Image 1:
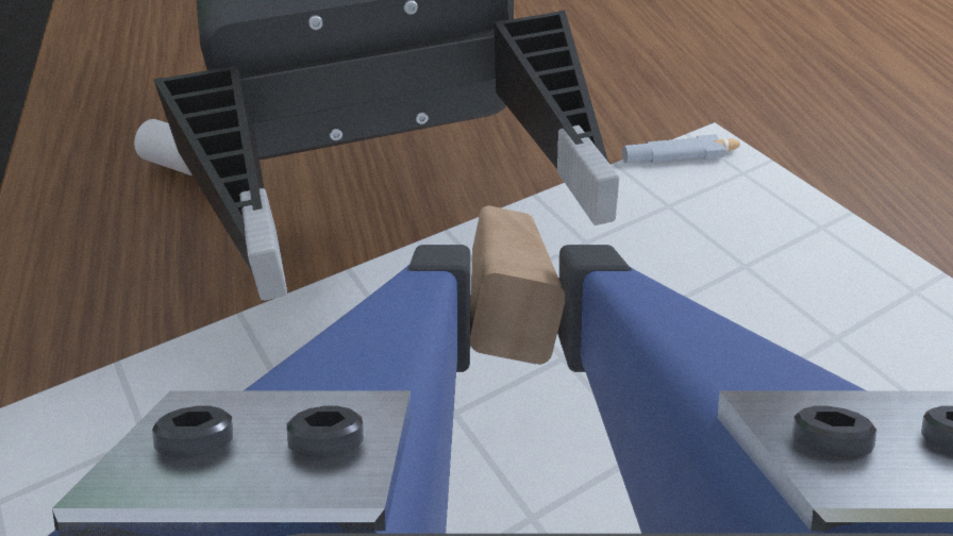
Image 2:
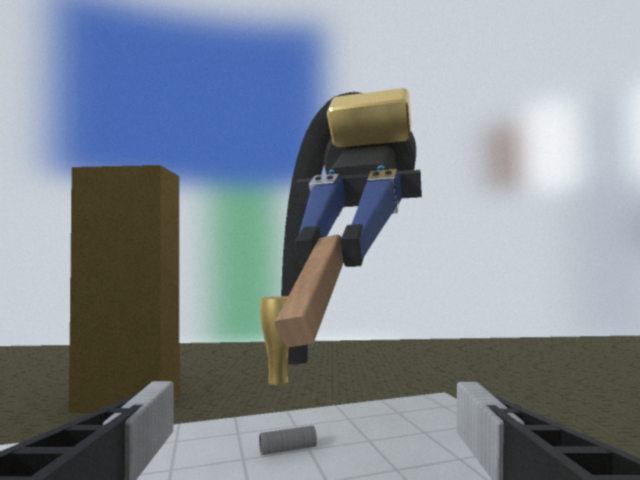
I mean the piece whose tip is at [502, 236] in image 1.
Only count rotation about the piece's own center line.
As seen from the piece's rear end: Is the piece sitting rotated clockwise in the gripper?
yes
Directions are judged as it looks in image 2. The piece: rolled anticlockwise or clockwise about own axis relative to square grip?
anticlockwise
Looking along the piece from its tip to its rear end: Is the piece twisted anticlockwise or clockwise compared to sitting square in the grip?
anticlockwise
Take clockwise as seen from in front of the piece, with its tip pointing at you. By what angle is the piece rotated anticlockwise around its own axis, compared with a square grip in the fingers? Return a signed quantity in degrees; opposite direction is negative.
12
